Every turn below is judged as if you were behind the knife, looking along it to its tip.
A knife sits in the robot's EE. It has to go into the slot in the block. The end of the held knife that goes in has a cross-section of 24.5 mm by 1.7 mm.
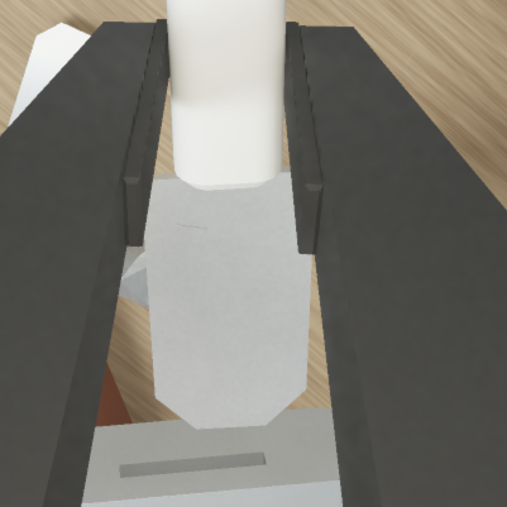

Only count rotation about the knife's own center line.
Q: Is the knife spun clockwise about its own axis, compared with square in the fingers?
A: no

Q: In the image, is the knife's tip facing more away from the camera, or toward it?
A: away
